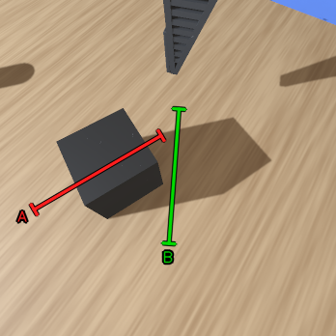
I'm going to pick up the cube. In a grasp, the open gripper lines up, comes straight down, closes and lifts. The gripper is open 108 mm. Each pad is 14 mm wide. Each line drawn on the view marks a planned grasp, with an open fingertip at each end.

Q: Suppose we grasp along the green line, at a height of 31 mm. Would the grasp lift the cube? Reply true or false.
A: false
